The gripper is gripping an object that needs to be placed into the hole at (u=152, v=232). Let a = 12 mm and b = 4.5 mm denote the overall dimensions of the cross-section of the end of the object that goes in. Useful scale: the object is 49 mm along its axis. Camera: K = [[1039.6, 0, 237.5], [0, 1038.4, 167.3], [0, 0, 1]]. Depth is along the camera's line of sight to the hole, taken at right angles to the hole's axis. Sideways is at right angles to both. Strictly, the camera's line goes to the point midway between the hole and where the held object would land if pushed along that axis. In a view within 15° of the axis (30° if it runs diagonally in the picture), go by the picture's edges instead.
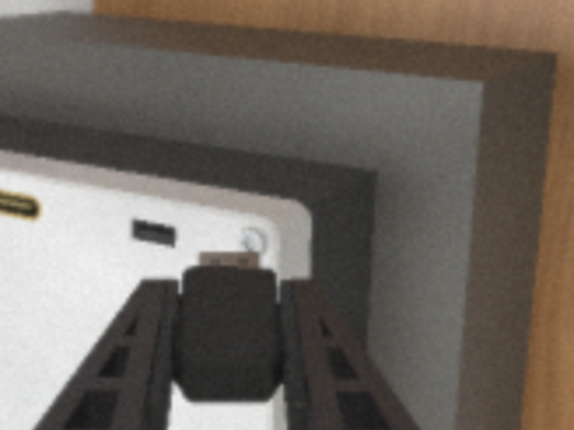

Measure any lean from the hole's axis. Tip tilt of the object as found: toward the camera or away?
As found, the tip is tilted 24.7° away from the camera.

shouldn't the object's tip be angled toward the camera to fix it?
yes

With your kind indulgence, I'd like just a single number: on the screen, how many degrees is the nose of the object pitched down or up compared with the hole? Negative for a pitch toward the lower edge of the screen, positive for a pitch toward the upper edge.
+18.1°

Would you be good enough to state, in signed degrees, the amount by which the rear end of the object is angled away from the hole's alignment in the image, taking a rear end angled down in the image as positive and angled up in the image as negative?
+18.1°

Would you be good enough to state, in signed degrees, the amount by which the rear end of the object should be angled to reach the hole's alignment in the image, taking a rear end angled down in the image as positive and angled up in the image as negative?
-18.1°

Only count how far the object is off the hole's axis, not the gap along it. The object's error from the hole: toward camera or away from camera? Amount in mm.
Toward camera, 30 mm.

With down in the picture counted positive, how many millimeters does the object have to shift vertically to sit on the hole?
-12 mm

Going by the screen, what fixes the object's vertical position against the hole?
Bring it higher

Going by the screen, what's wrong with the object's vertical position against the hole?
It's low
